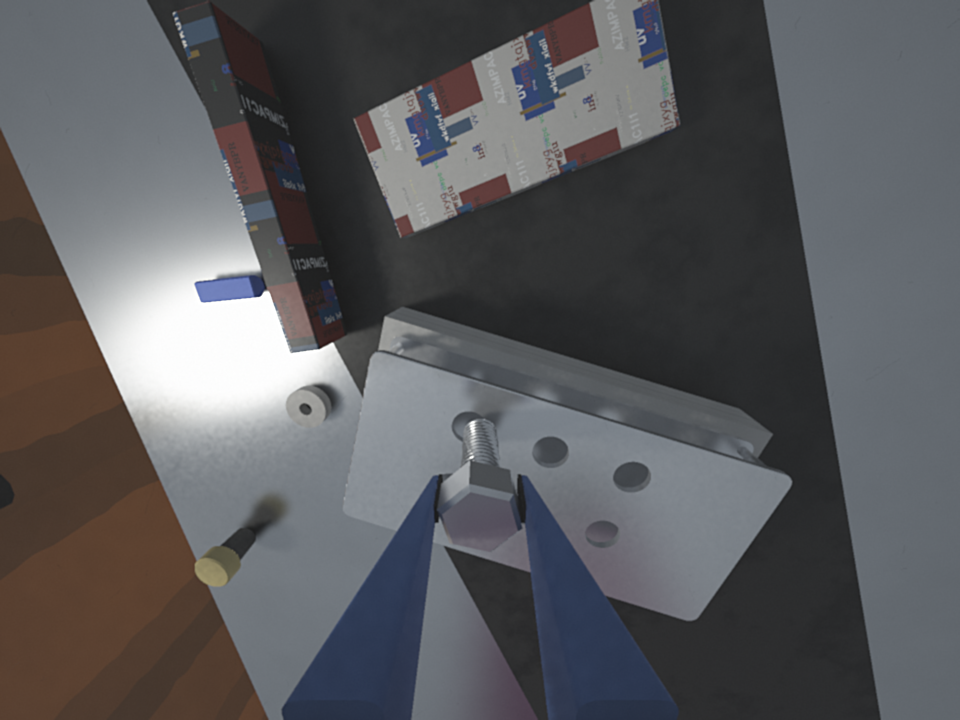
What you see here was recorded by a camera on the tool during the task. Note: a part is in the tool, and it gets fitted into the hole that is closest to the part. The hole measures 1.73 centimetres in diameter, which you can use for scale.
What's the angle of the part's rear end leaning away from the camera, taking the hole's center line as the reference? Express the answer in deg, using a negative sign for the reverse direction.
+0.3
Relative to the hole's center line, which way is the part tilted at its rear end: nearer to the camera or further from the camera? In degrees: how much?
0.3 degrees further
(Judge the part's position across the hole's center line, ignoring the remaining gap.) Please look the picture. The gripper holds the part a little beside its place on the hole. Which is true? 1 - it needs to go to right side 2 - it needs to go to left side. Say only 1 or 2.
2
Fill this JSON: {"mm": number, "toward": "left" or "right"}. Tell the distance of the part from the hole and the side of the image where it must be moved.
{"mm": 5.4, "toward": "left"}
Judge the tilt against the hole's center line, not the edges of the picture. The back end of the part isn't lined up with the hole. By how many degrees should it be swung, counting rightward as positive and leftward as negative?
-6.2°
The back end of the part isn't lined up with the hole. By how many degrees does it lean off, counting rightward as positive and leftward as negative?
+6.2°
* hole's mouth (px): (469, 427)
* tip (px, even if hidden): (480, 433)
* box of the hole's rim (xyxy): [451, 411, 487, 443]
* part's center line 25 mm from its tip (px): (480, 466)
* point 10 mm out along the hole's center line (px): (466, 438)
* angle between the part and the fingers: 0.0 degrees
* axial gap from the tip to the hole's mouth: 0.0041 m
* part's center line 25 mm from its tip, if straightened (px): (473, 465)
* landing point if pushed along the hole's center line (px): (481, 428)
